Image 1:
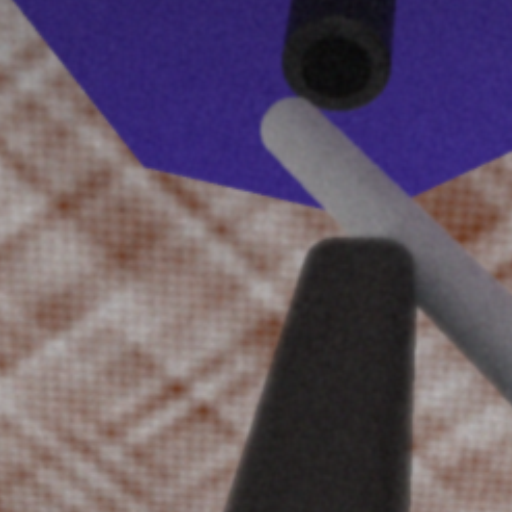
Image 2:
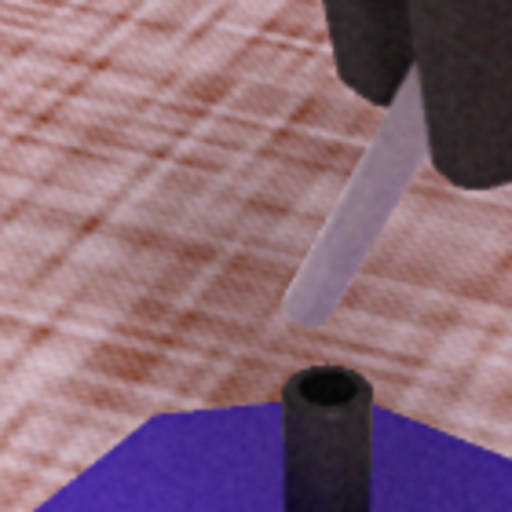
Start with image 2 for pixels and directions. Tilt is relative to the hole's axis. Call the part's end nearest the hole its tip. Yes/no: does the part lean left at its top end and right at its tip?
no

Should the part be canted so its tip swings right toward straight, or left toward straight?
Right

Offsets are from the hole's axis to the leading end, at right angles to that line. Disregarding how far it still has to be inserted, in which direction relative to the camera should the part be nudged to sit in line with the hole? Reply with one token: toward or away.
toward

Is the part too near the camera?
No

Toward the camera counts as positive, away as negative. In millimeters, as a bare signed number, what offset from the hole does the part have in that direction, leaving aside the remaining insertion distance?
-2.5

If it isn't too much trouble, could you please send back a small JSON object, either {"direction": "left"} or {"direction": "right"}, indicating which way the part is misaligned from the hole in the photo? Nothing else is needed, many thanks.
{"direction": "left"}

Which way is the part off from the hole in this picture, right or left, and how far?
Left, 1.9 mm

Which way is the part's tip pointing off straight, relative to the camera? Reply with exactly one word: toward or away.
away

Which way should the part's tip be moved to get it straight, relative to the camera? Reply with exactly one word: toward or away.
toward
